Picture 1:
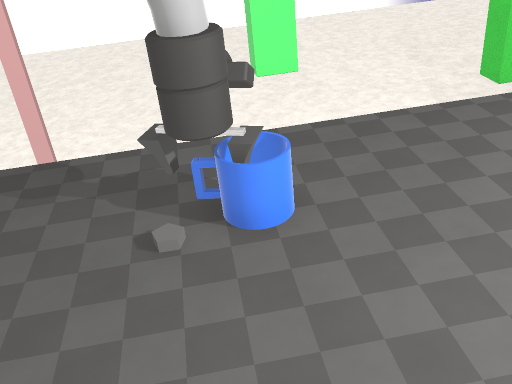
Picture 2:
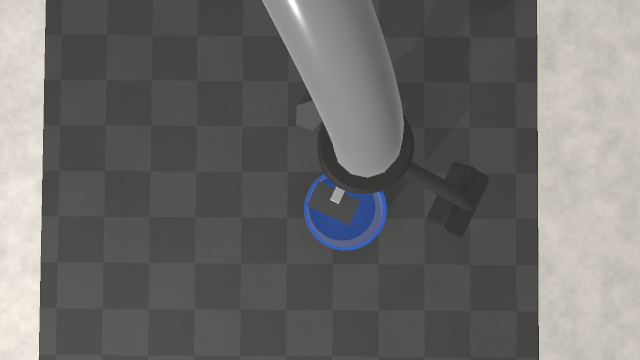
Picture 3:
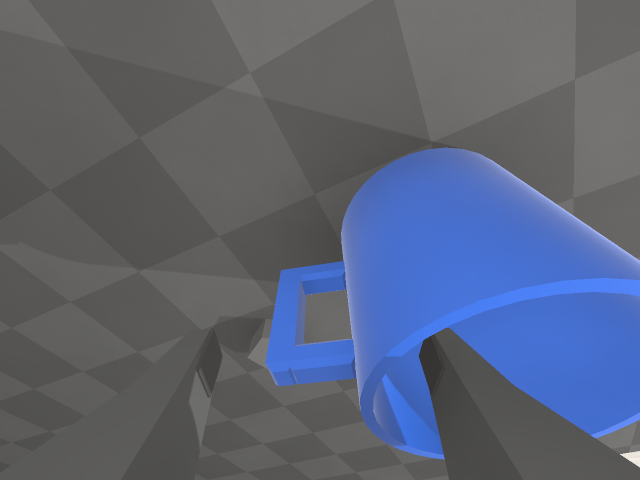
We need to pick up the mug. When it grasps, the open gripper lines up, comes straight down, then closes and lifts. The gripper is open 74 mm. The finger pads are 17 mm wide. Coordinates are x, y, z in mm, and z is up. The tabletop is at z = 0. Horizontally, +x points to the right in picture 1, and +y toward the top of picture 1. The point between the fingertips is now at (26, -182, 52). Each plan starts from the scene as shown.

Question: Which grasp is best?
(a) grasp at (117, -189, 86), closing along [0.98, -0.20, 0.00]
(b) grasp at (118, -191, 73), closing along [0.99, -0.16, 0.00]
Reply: (b)
